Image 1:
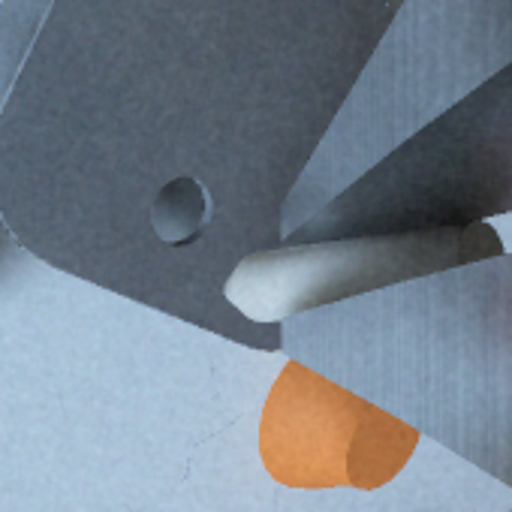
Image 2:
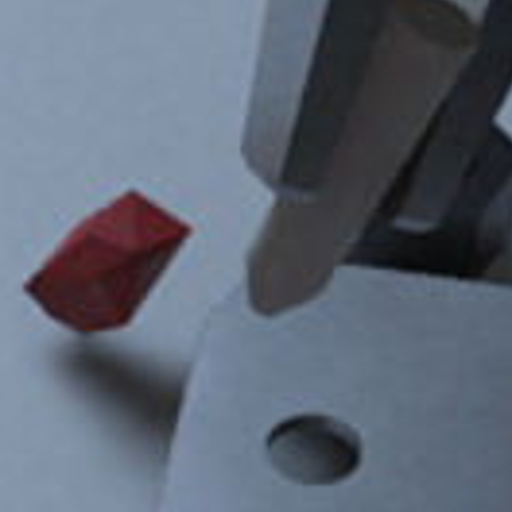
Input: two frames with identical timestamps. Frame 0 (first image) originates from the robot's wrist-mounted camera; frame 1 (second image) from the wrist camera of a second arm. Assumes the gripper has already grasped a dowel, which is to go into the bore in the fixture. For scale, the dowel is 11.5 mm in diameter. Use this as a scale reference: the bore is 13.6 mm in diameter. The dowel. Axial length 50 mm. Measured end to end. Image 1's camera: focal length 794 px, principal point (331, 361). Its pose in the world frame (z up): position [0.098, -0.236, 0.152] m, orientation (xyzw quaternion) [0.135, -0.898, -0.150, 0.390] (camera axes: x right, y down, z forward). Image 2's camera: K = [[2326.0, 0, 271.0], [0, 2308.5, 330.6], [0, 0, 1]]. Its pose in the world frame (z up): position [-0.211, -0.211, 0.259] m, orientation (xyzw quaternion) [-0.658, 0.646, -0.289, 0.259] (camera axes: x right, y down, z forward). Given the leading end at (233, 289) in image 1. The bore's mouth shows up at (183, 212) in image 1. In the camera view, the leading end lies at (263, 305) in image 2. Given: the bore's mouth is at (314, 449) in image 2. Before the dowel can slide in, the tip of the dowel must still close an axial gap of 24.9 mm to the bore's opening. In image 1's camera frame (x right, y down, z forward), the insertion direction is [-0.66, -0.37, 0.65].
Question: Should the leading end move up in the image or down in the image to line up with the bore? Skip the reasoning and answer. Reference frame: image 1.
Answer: up
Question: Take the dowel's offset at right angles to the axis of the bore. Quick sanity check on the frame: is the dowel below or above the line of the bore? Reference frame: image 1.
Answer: Below
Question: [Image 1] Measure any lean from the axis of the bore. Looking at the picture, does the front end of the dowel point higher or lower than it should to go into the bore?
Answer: lower
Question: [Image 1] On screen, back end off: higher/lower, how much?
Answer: Higher, 21°
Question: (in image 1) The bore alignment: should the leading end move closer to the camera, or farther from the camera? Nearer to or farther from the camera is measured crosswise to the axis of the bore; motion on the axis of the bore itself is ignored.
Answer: farther
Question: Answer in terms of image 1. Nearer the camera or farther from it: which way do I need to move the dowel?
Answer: Farther from it.
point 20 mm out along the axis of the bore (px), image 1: (244, 240)
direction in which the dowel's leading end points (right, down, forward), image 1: [-0.72, 0.00, 0.69]
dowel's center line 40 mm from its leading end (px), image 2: (399, 80)
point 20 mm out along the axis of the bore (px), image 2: (322, 347)
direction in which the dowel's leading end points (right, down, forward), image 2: [-0.41, 0.68, 0.61]
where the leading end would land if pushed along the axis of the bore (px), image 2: (255, 433)
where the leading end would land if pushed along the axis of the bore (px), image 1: (158, 248)
